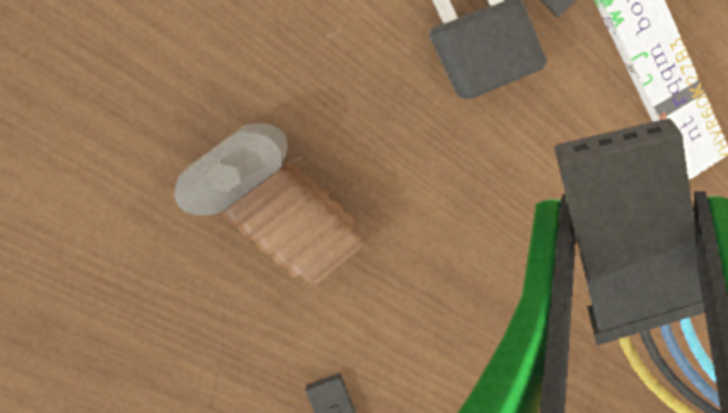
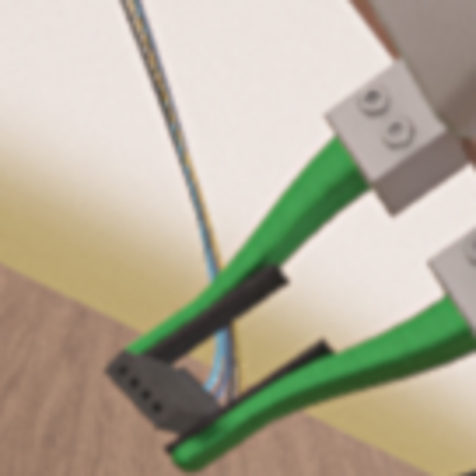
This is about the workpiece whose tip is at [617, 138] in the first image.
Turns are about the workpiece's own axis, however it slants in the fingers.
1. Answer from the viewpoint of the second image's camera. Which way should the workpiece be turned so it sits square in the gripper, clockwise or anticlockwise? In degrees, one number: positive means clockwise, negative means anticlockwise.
+11
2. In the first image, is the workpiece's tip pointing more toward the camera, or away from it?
toward
